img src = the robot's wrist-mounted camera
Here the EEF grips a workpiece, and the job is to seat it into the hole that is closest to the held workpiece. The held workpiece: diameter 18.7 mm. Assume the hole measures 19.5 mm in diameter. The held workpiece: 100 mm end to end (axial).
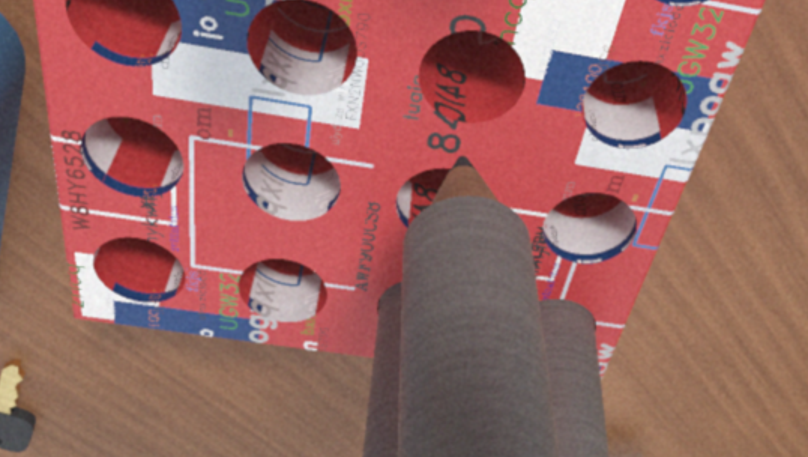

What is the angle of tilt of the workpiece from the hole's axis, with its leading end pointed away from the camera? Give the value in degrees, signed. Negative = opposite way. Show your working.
If it were straight, the workpiece would be seen about 37° from end-on
It's seen about 34° from end-on
Its tail end leans 37 - 34 = 3° nearer to the camera, so its leading end points further from the camera
Answer: 3

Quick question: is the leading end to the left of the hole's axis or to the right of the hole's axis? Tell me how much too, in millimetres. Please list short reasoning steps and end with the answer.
Leading end at (462, 160), hole at (472, 78)
Gap along the axis ≈ 24.3 mm
Pushed straight in, it lands at (464, 79)
Its miss has a component of 7.3 px to the left
Scale that way ≈ 5.5 px/mm
Offset = 7.3 / 5.5 = 1.3 mm
Answer: left, 1.3 mm

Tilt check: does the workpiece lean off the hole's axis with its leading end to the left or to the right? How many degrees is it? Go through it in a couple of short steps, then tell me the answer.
Leading end at (462, 160)
50 mm back along its center line: (474, 383)
If it were straight, that would be at (455, 398)
The difference has a component of 18.5 px to the right
At about 7.94 px/mm, that's 18.5 / 7.94 = 2.3 mm
Its tail end leans asin(2.3 / 50) = 3° that way, so its leading end points to the left
Answer: left, 3 degrees

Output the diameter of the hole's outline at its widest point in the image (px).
107 px

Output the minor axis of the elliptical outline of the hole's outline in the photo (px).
92 px

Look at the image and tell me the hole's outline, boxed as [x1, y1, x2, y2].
[418, 30, 525, 122]

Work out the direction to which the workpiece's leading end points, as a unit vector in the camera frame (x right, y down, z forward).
[-0.05, -0.65, 0.76]
